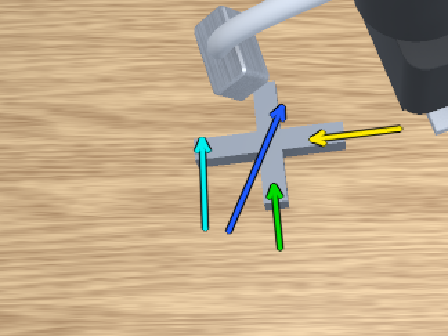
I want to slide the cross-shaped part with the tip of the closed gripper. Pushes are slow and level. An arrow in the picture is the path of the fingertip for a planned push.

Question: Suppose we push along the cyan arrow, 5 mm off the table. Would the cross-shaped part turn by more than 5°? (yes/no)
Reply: yes
